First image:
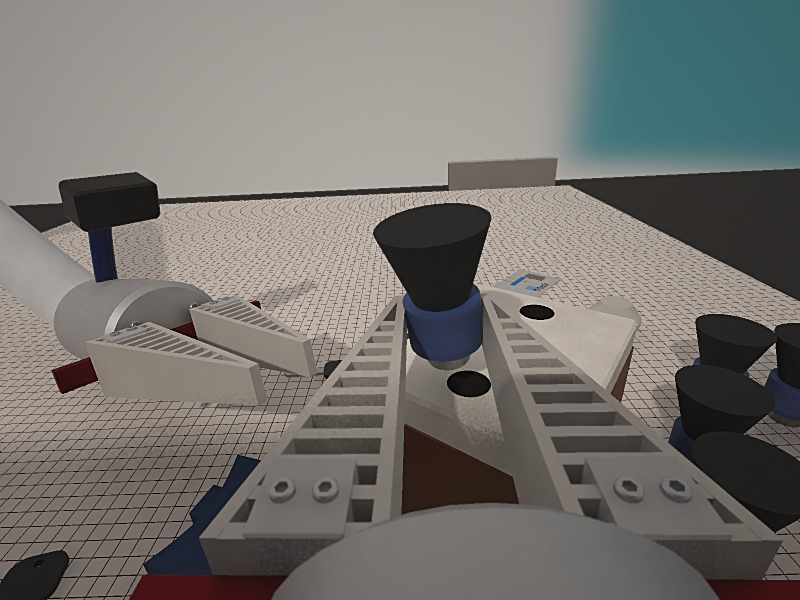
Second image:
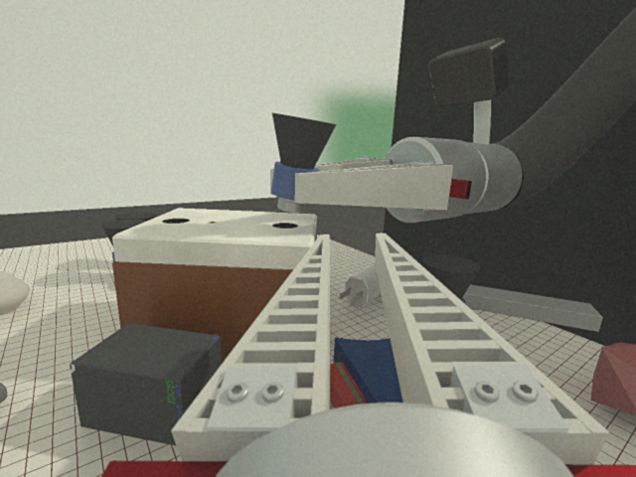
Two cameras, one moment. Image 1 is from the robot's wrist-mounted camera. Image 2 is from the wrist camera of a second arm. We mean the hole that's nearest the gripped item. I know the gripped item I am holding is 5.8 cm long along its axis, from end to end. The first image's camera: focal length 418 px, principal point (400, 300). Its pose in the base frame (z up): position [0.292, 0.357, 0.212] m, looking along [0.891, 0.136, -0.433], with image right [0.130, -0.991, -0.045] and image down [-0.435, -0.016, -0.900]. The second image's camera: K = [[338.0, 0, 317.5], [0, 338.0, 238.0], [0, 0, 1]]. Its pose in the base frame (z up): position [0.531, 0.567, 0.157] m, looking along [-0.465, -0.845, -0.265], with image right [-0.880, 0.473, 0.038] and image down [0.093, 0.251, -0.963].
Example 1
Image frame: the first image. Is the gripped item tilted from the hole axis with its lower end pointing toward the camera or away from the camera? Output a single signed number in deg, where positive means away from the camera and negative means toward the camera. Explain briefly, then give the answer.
If it were straight, the gripped item would be seen about 57° from end-on
It's seen about 52° from end-on
Its rear end leans 57 - 52 = 5° toward the camera, so its lower end points away from the camera
Answer: 5
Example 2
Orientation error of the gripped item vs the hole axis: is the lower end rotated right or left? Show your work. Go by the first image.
Lower end at (448, 356)
50 mm back along its center line: (434, 245)
If it were straight, that would be at (449, 240)
The difference has a component of 14.9 px left
At about 2.8 px/mm, that's 14.9 / 2.8 = 5.3 mm
Its rear end leans asin(5.3 / 50) = 6° that way, so its lower end points right
Answer: Right
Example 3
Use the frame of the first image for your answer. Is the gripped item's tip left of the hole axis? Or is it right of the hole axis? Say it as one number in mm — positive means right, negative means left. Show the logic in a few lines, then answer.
Lower end at (448, 356), hole at (468, 383)
Gap along the axis ≈ 13.3 mm
Pushed straight in, it lands at (448, 382)
Its miss has a component of 20.0 px left
Scale that way ≈ 2.37 px/mm
Offset = 20.0 / 2.37 = 8.4 mm
Answer: -8.4
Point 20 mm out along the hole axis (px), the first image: (470, 343)
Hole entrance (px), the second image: (285, 225)
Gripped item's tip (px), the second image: (290, 209)
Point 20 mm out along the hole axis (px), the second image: (285, 197)
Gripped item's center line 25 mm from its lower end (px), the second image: (296, 172)
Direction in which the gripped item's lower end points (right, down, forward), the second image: [-0.17, 0.94, 0.31]
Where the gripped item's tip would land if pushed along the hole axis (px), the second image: (290, 228)
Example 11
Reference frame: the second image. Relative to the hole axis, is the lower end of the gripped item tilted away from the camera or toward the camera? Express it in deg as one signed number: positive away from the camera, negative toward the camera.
4
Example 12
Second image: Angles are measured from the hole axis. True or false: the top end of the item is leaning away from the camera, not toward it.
False
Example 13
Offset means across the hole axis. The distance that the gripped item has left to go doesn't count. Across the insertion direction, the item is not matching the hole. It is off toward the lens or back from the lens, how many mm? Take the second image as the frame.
Toward the lens, 7.6 mm.
